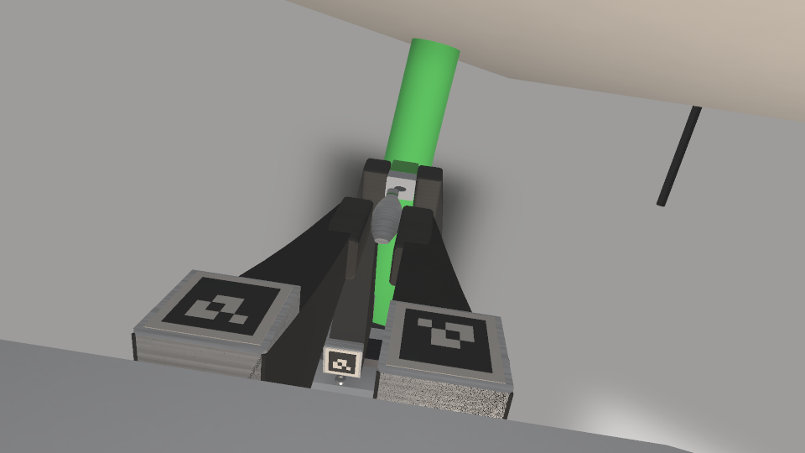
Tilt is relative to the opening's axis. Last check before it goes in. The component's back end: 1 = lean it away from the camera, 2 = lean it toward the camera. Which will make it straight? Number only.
2
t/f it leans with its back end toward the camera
false
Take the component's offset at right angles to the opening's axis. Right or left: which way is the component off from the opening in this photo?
It's off to the left.
